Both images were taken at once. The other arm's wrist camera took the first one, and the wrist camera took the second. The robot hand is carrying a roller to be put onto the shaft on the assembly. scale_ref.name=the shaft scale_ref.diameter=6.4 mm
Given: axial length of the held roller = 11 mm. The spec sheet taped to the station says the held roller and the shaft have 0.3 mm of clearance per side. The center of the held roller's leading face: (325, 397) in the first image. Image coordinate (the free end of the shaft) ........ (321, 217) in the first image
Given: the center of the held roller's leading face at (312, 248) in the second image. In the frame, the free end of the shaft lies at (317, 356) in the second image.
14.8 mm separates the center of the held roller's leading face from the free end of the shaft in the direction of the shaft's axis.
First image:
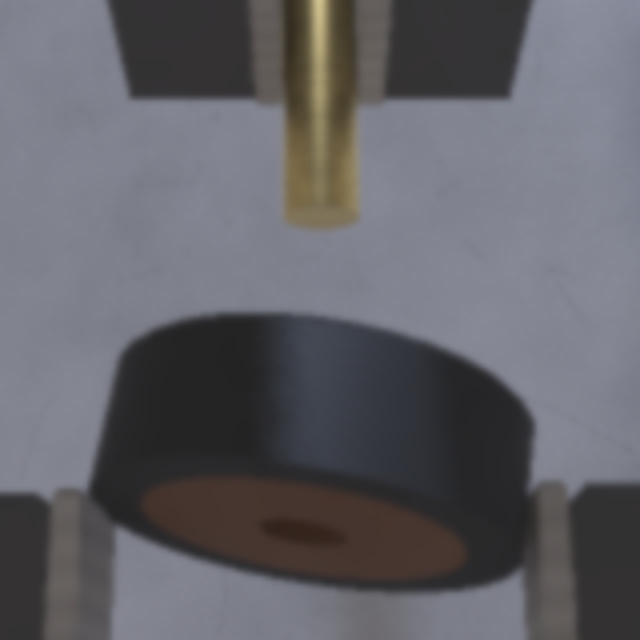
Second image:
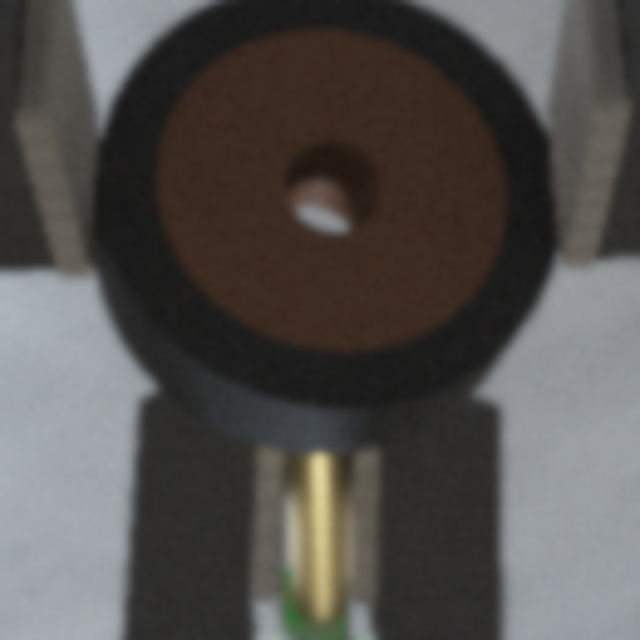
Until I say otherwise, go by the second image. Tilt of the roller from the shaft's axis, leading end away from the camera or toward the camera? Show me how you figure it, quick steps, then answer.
If it were straight, the roller would be seen about 34° from end-on
It's seen about 25° from end-on
Its back end leans 34 - 25 = 9° toward the camera, so its leading end points away from the camera
=> away
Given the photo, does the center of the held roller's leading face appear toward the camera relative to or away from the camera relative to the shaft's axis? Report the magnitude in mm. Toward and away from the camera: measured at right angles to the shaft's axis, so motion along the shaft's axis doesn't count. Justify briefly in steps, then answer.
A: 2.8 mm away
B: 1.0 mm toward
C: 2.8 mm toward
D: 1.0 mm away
The second image: leading end at (312, 248), shaft at (317, 356)
The first image: leading end at (325, 397), shaft at (321, 217)
Let g be the gap along the axis, d the offset away from the second image's camera, and s the offset to the right in the second image
s ≈ -0.2 mm
In the second image it looks 8.2 mm out along the axis: 0.5 g + 0.87 d = 8.2
In the first image it looks 14.3 mm out along the axis: 0.95 g + 0.32 d + 0.01 s = 14.3
Solving: g = 14.7 mm, d = 1.0 mm
=> D
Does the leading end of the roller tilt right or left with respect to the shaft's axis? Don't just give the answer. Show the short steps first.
Leading end at (312, 248)
10 mm back along its center line: (331, 192)
If it were straight, that would be at (310, 171)
The difference has a component of 21.2 px right
At about 13.97 px/mm, that's 21.2 / 13.97 = 1.5 mm
Its back end leans asin(1.5 / 10) = 9° that way, so its leading end points left
=> left
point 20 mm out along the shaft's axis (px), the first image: (322, 460)
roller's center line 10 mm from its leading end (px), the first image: (305, 518)
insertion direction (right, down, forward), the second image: [0.00, 0.48, 0.88]
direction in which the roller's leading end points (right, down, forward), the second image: [-0.16, 0.33, 0.93]
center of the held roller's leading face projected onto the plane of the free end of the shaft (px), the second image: (314, 346)
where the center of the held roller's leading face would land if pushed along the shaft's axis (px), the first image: (324, 221)
